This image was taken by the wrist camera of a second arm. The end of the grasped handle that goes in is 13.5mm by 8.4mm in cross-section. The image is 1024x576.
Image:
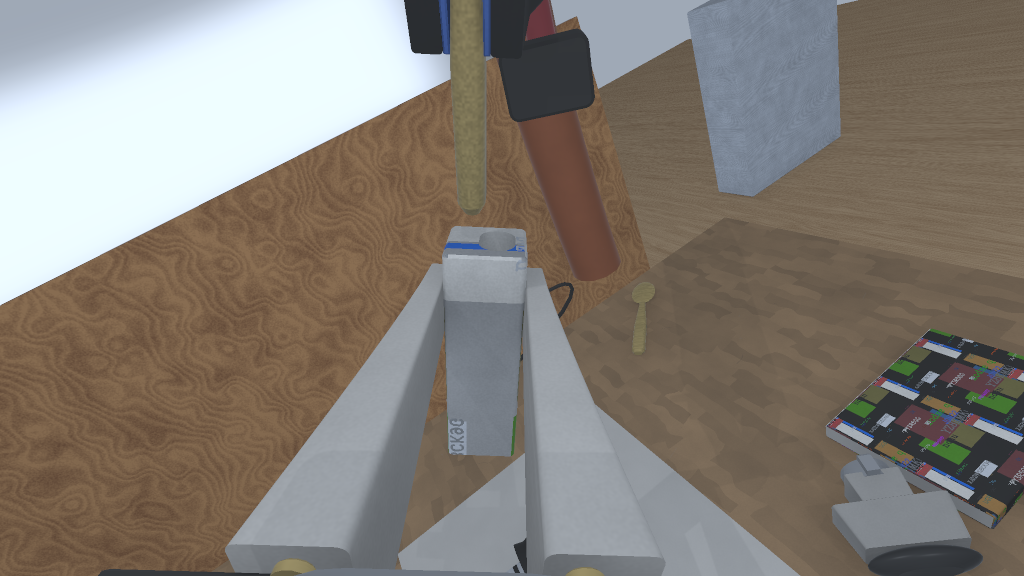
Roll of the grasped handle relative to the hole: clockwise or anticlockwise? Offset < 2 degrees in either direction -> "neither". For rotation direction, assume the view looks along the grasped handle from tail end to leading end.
neither

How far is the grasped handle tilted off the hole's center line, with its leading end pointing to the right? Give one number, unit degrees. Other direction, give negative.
1

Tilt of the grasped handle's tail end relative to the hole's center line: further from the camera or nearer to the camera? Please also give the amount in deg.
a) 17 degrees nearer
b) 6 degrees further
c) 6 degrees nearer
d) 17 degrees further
a

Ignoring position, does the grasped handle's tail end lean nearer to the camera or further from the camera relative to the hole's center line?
Nearer

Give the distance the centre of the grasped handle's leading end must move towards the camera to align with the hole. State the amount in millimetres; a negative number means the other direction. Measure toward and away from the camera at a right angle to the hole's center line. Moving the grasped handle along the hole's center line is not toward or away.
1

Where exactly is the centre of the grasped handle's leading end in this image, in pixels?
x=472, y=207

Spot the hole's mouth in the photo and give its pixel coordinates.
x=497, y=240

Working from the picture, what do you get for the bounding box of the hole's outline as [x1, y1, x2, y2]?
[478, 231, 515, 251]

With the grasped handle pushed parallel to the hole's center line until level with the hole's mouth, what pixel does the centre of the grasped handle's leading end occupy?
x=472, y=239

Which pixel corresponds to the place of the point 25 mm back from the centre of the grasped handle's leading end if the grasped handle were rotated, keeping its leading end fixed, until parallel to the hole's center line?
x=472, y=123
